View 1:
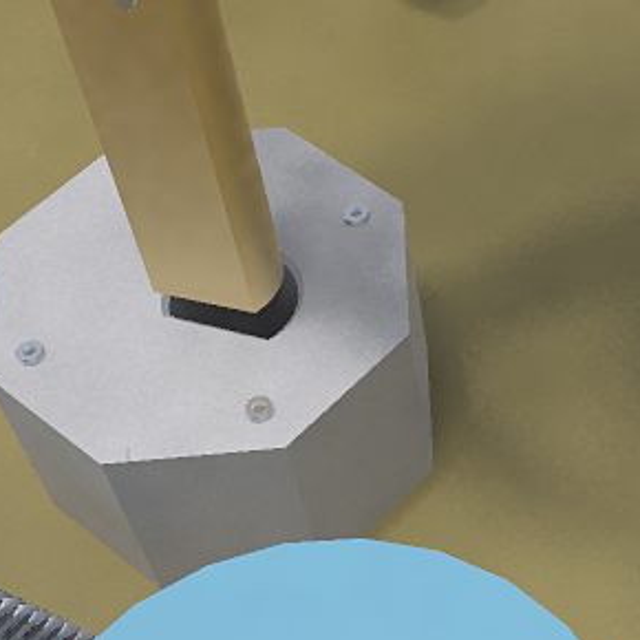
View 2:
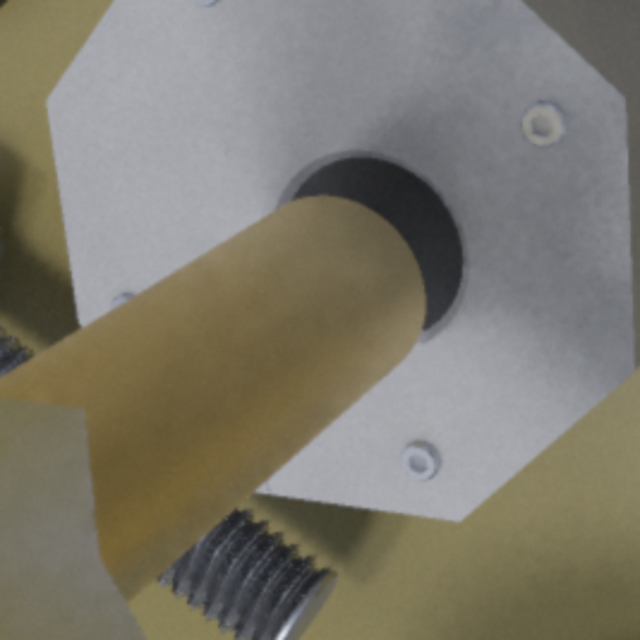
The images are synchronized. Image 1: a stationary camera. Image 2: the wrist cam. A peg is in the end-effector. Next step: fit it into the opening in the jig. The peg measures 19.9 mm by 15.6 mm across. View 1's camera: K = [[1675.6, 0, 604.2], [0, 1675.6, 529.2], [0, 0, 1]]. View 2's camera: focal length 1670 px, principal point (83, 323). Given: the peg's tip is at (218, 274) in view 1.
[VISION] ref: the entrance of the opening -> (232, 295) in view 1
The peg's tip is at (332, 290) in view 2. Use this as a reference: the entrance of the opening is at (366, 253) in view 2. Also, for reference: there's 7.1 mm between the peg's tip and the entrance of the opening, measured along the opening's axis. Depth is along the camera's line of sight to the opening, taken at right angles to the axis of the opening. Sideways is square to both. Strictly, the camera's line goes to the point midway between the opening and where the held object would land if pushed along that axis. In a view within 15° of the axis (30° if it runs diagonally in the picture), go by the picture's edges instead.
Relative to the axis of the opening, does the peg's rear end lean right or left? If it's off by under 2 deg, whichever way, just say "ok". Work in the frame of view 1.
ok
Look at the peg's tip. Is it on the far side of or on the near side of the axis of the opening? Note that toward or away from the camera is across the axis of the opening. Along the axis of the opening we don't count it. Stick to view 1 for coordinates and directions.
Near side
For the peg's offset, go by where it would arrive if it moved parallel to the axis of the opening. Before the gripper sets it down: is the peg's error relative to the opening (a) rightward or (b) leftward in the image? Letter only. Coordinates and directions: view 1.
b
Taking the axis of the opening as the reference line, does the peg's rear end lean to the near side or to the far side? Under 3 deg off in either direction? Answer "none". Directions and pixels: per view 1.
none
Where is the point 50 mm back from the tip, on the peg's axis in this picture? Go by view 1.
(138, 11)
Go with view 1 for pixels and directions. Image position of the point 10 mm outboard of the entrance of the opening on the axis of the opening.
(219, 253)
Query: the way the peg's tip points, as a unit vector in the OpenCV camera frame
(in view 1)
[0.01, 0.54, 0.84]
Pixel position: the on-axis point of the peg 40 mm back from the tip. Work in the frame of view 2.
(124, 443)
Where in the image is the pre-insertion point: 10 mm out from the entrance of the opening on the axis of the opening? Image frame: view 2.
(324, 285)
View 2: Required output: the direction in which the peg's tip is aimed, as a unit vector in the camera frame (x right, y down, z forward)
[0.54, -0.33, 0.77]
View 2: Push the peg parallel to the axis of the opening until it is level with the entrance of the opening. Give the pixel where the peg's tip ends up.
(361, 268)
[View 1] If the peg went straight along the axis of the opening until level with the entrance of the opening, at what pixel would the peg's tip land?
(227, 304)
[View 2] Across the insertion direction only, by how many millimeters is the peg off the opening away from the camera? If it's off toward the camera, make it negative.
+1.6 mm
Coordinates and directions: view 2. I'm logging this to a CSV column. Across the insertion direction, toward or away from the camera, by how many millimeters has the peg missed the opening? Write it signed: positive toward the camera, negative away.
-1.6
